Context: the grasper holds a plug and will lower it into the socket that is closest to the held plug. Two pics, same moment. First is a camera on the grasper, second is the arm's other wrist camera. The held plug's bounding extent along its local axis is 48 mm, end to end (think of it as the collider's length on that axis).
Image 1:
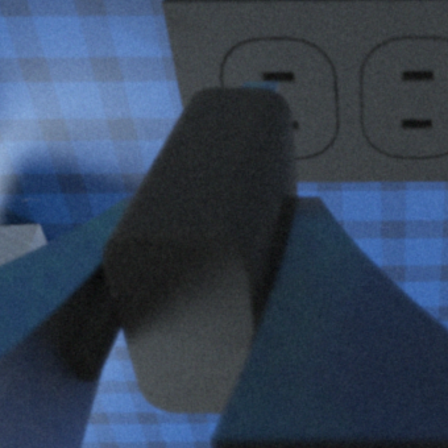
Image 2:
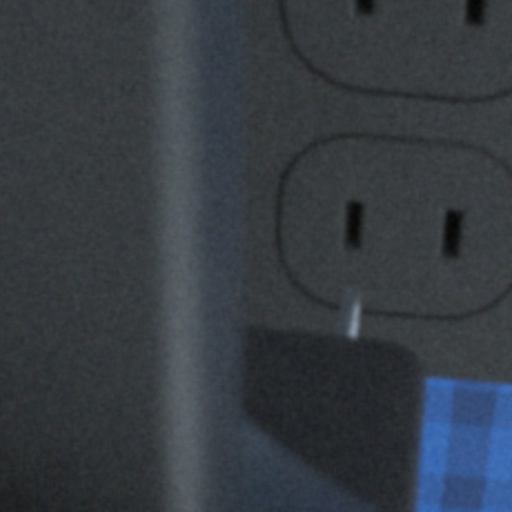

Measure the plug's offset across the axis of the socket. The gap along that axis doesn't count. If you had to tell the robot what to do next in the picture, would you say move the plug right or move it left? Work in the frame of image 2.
I'd say move it right.
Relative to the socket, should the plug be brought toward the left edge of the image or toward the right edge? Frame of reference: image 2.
It should be brought toward the right edge.
